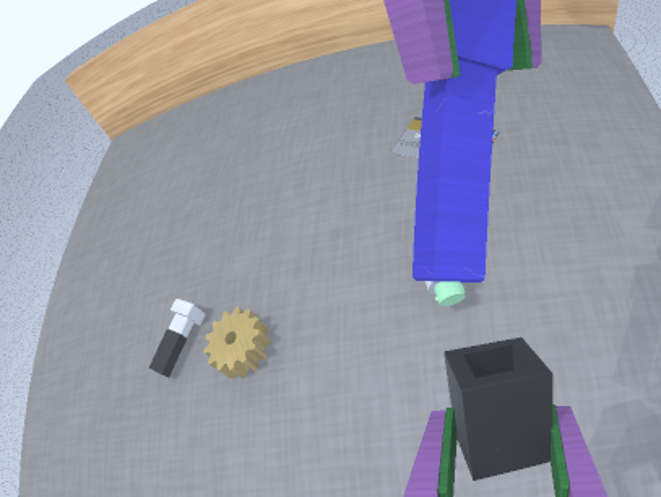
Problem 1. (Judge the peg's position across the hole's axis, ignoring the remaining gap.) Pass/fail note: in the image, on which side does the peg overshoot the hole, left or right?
Left
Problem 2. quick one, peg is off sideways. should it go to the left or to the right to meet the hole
to the right
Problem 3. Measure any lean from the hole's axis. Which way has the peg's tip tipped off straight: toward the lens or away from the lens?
Toward the lens, by 16°.
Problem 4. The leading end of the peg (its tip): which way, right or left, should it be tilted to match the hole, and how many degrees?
Right, 8°
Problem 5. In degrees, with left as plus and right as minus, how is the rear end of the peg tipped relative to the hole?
-8°
